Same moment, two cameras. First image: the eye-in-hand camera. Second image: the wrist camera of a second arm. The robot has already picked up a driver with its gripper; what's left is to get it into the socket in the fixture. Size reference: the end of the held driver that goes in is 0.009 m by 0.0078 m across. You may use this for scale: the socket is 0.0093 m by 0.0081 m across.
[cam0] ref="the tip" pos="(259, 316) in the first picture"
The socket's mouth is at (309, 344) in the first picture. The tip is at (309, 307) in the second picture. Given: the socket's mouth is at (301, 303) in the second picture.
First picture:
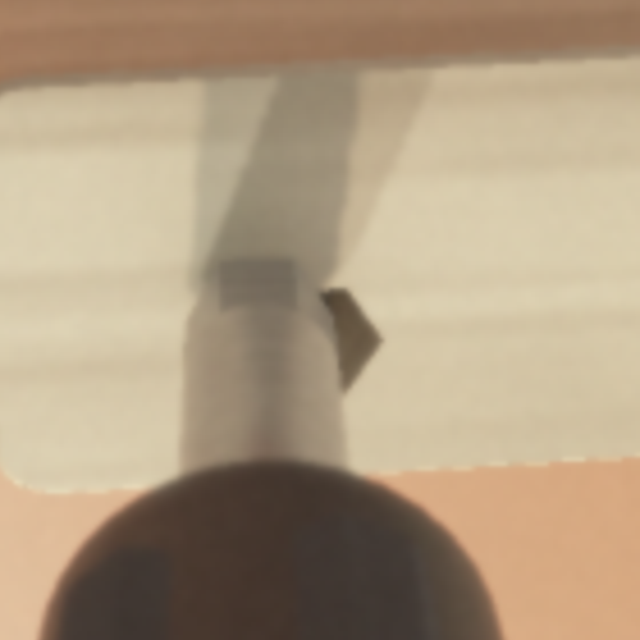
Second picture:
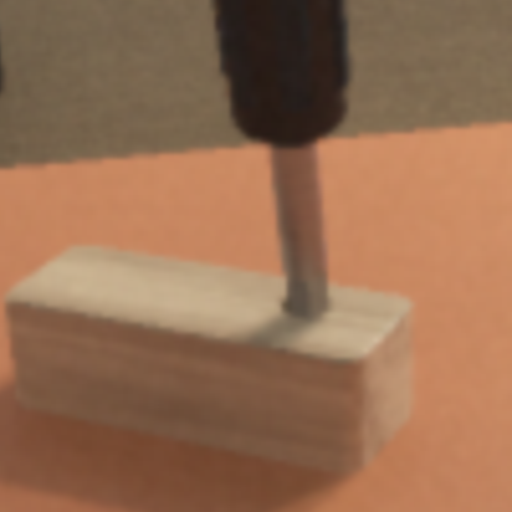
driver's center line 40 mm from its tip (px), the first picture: (269, 624)
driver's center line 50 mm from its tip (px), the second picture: (286, 85)
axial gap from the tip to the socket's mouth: 1 mm
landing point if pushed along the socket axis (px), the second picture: (309, 312)
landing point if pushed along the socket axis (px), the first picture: (257, 306)

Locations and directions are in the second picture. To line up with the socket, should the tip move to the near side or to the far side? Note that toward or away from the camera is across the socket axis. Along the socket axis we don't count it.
far side

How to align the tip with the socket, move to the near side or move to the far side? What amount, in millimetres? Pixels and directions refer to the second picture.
far side, 4 mm

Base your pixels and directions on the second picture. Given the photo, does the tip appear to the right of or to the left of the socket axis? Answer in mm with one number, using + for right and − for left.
+1

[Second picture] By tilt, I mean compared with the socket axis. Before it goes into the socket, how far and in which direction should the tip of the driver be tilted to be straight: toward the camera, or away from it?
14.2° toward the camera

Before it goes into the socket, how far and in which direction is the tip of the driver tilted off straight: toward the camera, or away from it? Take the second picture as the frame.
14.2° away from the camera
